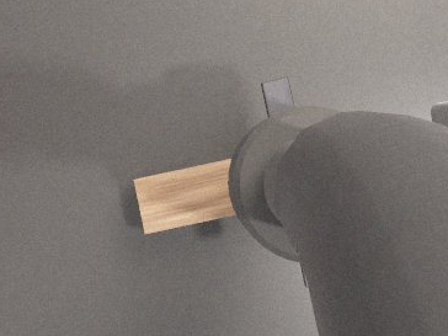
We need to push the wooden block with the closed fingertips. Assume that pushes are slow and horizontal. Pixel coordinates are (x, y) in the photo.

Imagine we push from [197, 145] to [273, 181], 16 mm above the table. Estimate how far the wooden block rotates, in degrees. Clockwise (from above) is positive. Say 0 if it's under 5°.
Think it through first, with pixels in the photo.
In the photo, it goes mostly right.
The center of mass is at [195, 193].
The push's line passes above the center of mass.
Pushing right, above the center of mass, turns it clockwise.
Answer: 22
